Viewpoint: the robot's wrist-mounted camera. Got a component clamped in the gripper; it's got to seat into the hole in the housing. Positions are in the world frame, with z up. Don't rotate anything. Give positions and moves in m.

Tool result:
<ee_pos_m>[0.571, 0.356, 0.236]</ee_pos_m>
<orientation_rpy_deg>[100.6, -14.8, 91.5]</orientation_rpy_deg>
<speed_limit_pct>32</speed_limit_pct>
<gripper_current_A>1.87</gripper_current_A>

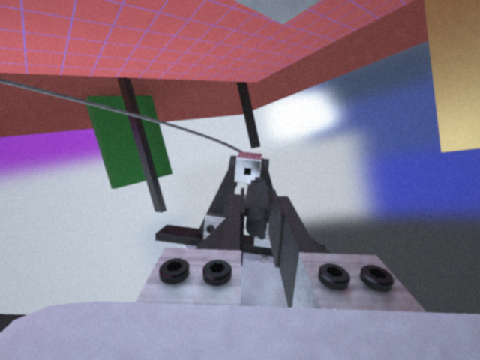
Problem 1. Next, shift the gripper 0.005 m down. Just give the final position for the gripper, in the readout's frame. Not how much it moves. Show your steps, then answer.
Now at [0.571, 0.356, 0.236]
Move by [0.000, 0.000, -0.005]
x: 0.571 + 0.000 = 0.571
y: 0.356 + 0.000 = 0.356
z: 0.236 - 0.005 = 0.231
=> [0.571, 0.356, 0.231]
